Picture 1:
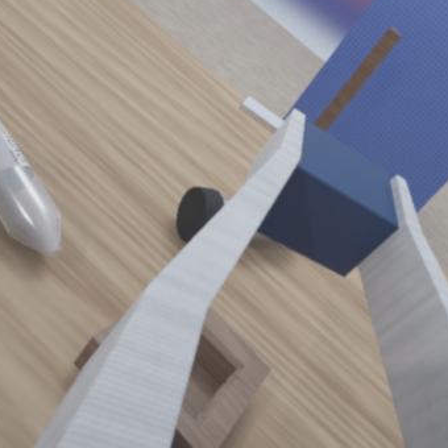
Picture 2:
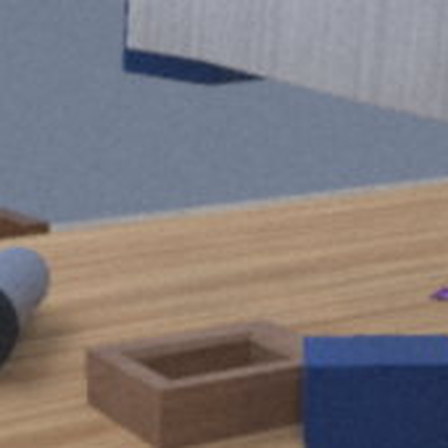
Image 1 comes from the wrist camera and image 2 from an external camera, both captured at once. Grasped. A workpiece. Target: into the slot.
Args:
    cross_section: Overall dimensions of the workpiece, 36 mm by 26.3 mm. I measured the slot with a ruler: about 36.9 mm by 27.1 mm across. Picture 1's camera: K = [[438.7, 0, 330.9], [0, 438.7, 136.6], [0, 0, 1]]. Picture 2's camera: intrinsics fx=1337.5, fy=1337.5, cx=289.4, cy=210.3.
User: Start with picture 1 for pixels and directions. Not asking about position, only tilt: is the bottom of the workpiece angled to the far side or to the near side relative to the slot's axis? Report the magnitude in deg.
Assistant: Far side, 6 degrees

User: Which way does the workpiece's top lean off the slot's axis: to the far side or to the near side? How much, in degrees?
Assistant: Near side, 6 degrees

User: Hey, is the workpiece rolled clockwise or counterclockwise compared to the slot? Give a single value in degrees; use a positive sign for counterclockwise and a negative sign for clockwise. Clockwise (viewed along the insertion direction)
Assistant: 28
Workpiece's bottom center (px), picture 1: [298, 222]
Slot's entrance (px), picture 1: [185, 353]
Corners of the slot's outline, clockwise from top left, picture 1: [125, 339], [175, 300], [239, 366], [198, 418]
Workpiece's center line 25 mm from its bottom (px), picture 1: [346, 171]
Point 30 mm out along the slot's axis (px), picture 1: [227, 304]
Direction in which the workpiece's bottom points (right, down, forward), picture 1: [-0.60, 0.68, 0.42]
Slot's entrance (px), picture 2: [214, 353]
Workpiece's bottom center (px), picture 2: [207, 74]
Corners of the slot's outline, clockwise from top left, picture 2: [127, 352], [249, 332], [301, 355], [173, 377]
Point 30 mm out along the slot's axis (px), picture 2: [211, 241]
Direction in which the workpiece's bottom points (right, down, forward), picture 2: [-0.08, 0.97, 0.22]
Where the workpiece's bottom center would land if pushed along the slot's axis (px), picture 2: [213, 353]
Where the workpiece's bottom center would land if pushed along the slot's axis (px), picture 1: [186, 353]
